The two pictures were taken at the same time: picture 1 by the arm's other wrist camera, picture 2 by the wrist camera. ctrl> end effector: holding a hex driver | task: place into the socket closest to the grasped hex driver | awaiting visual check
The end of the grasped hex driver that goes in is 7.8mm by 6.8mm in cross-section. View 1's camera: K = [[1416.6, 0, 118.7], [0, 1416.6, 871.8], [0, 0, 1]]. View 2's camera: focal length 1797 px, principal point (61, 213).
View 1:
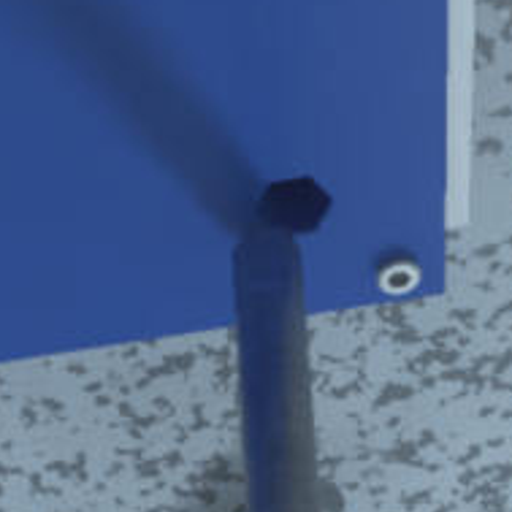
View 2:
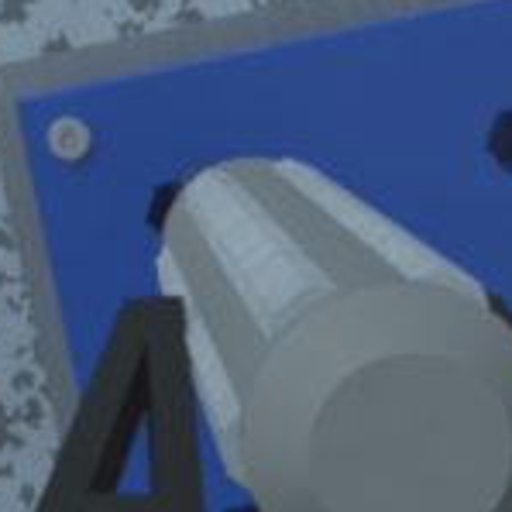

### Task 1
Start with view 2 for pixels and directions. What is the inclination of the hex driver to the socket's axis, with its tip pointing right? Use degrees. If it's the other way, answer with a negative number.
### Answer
0
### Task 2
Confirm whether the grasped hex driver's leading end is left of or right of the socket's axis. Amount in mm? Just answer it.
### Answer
right, 3 mm
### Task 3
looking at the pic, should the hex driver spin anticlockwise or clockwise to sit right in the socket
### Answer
anticlockwise
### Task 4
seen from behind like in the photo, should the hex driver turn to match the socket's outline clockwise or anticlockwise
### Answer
anticlockwise
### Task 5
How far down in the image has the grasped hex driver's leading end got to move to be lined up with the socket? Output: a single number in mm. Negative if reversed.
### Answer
+3
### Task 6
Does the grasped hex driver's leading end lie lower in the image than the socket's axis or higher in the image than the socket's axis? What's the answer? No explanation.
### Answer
higher
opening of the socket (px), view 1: (293, 208)
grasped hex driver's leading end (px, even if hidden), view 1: (266, 247)
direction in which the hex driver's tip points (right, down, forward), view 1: [-0.01, -0.93, 0.37]
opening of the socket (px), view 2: (181, 213)
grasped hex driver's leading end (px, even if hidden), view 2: (207, 189)
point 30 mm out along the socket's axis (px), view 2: (202, 248)
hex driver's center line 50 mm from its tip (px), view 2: (253, 249)
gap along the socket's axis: 3 mm
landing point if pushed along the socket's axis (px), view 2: (205, 186)
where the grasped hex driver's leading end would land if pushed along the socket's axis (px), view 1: (265, 230)
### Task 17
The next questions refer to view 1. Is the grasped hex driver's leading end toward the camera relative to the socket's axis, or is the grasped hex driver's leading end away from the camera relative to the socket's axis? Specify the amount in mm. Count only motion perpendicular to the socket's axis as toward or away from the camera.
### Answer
away, 3 mm
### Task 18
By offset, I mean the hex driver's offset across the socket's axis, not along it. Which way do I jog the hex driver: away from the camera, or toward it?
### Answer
toward
